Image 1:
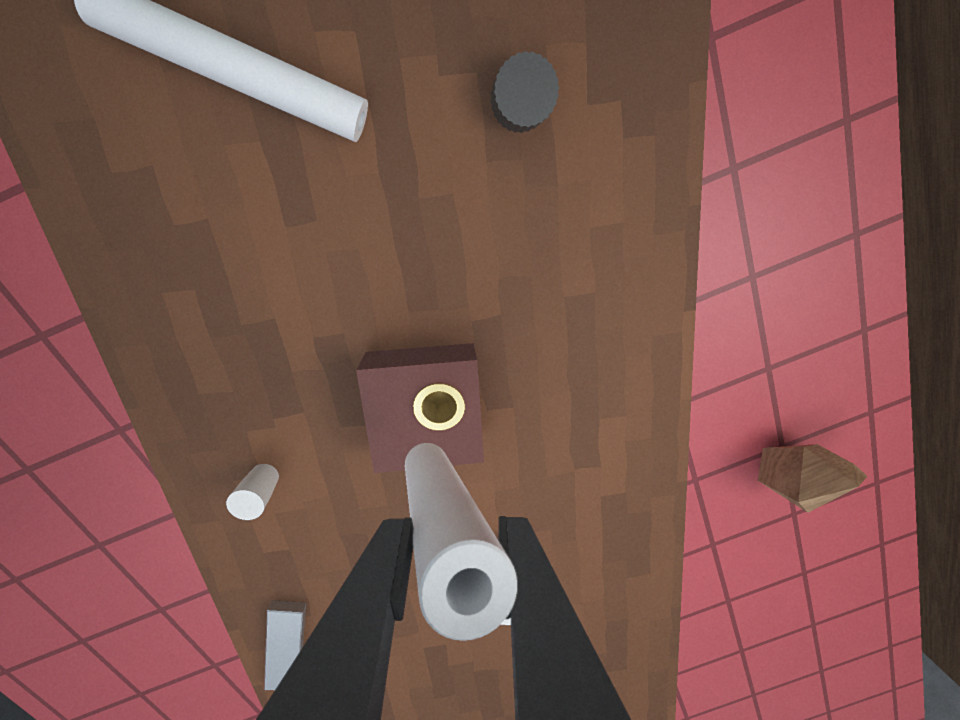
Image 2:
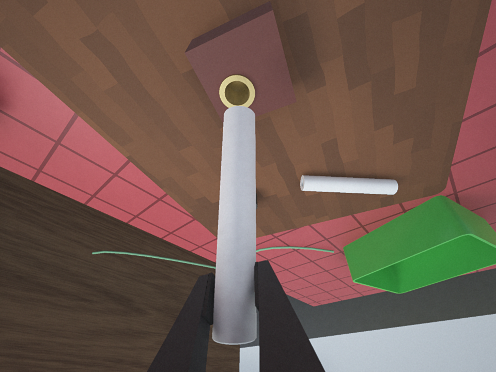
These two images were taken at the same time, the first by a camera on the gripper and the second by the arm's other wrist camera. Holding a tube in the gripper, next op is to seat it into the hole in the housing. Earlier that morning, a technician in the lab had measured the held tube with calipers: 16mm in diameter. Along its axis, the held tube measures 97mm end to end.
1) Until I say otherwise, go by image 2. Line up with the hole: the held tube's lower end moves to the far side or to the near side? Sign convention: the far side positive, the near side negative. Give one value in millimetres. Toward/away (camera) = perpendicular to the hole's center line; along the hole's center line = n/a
6.4
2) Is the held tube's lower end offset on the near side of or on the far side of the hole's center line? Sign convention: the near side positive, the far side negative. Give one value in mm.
6.4
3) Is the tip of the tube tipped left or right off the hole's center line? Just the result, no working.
left
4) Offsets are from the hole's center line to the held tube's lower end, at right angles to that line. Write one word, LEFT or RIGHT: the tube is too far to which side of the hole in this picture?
RIGHT
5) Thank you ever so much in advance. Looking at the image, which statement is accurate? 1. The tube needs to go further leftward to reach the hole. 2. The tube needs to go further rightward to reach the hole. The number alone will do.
1
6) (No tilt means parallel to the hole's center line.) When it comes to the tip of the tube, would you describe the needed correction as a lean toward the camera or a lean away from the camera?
Away
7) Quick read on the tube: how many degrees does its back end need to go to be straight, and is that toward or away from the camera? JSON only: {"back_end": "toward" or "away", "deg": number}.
{"back_end": "toward", "deg": 21.5}
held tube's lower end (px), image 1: [426, 464]
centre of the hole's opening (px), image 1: [439, 407]
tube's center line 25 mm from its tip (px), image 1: [431, 480]
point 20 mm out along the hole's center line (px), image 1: [438, 428]
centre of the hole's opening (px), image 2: [237, 93]
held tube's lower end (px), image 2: [239, 116]
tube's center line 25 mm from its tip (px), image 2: [238, 160]
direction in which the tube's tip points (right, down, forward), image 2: [0.00, -0.94, 0.35]
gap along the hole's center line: 38.5 mm
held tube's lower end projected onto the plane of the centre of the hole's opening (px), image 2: [241, 84]
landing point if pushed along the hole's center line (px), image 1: [429, 417]
